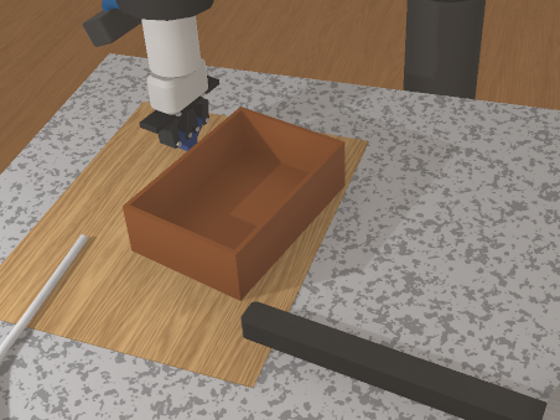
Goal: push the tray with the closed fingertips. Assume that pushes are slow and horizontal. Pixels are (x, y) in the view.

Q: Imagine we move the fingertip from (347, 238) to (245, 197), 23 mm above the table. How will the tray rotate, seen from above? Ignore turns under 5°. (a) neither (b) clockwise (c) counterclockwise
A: a

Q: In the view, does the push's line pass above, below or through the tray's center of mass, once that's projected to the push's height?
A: Through it

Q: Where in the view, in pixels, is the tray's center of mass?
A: (241, 201)
